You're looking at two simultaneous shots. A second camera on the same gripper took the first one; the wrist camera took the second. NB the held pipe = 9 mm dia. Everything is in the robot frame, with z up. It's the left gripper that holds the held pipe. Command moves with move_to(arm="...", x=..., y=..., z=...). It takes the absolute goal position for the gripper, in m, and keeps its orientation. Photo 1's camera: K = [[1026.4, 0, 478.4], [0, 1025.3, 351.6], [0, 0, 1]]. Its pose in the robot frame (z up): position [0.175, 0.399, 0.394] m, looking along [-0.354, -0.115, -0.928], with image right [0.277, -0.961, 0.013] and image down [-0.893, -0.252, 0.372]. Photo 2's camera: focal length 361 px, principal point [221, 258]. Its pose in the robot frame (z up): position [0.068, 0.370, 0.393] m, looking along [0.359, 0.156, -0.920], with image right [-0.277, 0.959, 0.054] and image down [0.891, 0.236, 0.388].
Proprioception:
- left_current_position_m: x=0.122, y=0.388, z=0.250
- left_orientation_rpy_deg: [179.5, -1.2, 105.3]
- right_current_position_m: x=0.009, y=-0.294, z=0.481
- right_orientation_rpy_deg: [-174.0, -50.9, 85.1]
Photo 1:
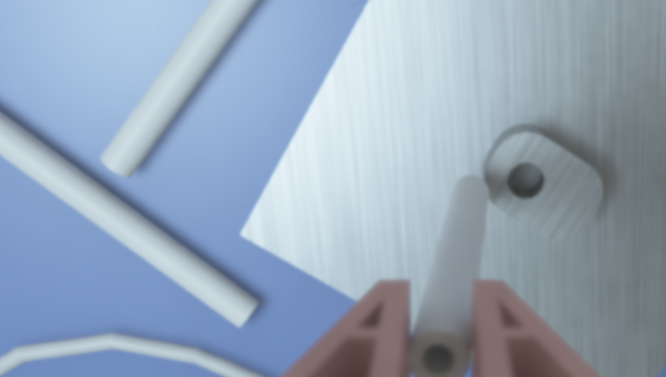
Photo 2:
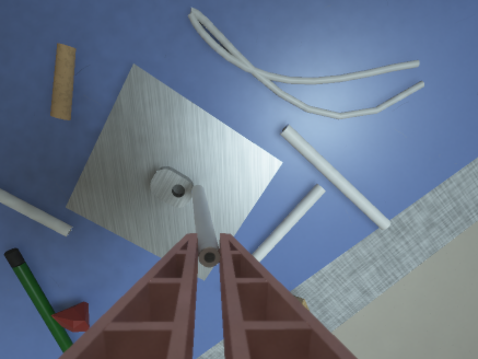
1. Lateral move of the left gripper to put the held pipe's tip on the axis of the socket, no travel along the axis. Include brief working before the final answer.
Now at x=0.122, y=0.388, z=0.250
Move by x=0.005, y=-0.013, z=0.000
x: 0.122 + 0.005 = 0.127
y: 0.388 - 0.013 = 0.375
z: 0.250 + 0.000 = 0.250
Answer: move_to(arm="left", x=0.127, y=0.375, z=0.250)
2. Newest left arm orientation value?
[179.5, -1.2, 105.3]
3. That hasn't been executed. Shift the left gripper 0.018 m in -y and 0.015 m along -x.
move_to(arm="left", x=0.107, y=0.370, z=0.250)
